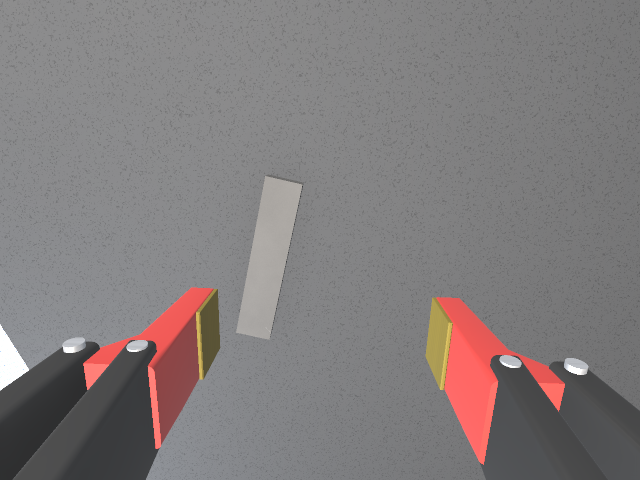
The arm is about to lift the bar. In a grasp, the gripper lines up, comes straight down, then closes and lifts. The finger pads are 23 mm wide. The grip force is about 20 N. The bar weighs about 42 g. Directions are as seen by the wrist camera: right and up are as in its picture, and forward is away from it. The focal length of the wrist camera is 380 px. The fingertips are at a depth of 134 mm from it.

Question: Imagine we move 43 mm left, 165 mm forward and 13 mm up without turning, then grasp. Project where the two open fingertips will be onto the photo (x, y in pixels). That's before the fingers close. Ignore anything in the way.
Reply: [220, 259] and [314, 262]

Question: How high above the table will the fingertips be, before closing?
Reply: 6 mm

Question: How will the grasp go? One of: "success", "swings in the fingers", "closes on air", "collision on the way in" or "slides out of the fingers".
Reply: success
